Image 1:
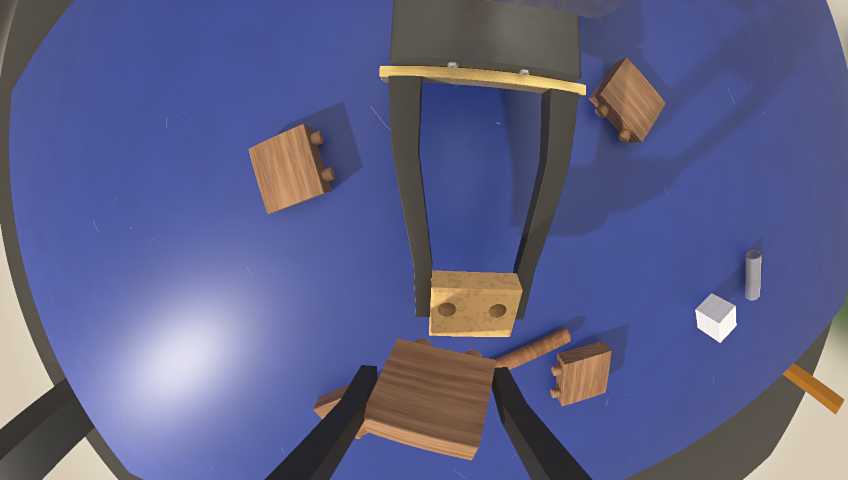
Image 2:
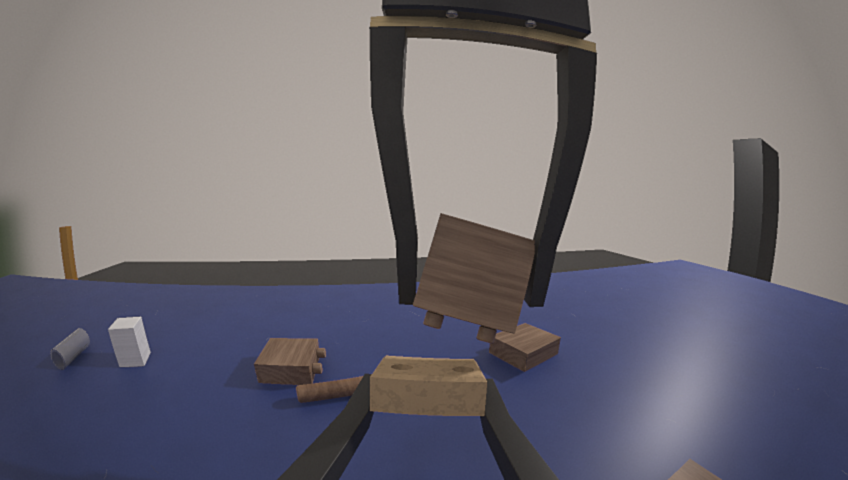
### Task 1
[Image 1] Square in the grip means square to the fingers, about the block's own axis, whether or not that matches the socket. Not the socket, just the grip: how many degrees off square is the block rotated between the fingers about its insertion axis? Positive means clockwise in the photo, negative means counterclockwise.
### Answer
1.9°
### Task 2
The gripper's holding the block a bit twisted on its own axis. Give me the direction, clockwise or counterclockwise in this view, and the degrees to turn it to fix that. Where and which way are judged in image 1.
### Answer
Counterclockwise, 1.9°
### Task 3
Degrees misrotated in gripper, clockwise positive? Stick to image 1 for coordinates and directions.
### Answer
+1.9°
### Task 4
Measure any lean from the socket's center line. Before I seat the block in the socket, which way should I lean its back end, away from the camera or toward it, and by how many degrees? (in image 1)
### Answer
Toward the camera, by 2.7 degrees.
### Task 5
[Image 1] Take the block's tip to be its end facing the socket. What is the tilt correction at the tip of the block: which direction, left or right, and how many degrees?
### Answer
Left, 14.7°
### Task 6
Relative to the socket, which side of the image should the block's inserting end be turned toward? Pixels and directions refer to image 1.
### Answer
Left
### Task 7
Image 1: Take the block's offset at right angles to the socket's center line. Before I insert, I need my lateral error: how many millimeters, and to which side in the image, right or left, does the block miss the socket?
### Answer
14 mm, left
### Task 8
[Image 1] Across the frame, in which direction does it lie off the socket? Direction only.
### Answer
left
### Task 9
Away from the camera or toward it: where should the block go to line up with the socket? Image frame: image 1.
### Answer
Toward it
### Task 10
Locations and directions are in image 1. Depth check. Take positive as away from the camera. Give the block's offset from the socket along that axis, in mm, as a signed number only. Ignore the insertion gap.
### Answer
+13
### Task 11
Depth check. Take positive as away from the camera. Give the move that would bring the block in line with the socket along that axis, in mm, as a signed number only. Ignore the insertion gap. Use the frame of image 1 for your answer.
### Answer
-13
